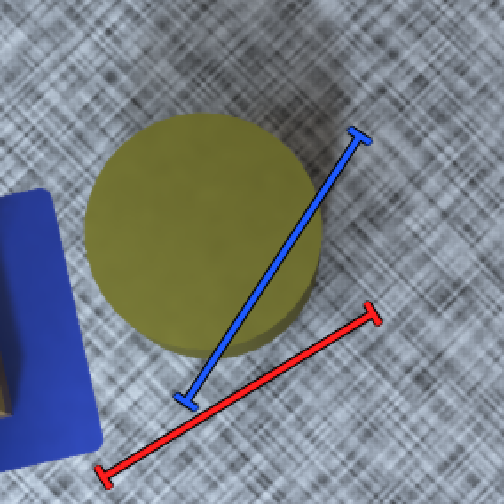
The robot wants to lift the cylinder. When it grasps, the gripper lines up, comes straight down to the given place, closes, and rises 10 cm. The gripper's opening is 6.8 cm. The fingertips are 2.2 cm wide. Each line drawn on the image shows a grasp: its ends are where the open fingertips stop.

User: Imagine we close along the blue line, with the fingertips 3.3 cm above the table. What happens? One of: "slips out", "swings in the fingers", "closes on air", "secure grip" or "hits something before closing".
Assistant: secure grip
